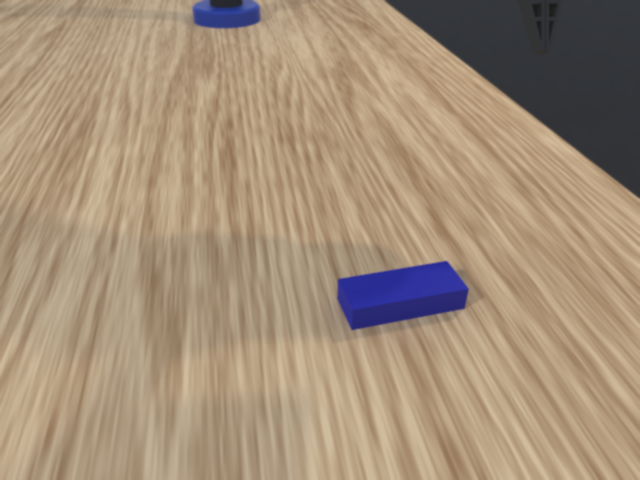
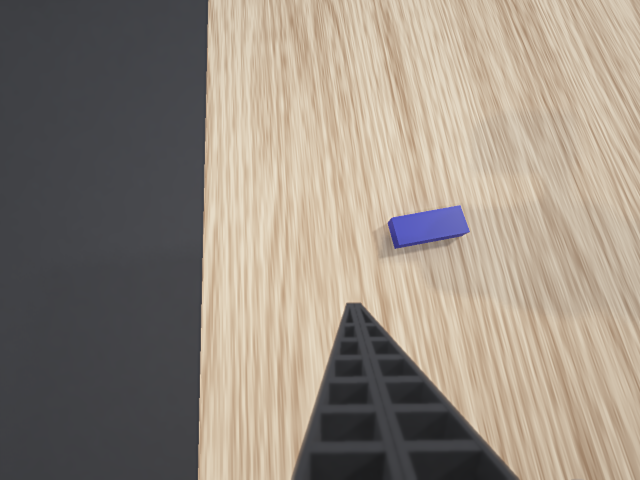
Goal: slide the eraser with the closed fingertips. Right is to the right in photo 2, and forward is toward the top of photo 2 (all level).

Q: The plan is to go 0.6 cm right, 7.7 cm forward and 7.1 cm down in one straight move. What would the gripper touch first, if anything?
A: Nothing
